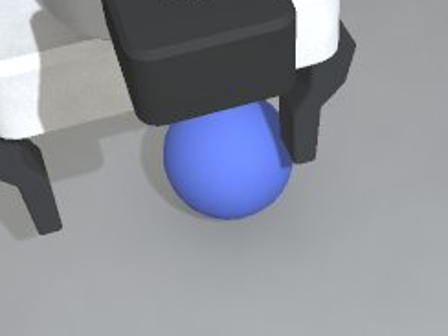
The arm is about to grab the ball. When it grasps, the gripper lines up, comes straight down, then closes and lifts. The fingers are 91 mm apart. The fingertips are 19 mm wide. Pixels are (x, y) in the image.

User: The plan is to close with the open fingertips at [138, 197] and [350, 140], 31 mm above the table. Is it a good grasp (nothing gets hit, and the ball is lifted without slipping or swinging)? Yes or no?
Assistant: Yes
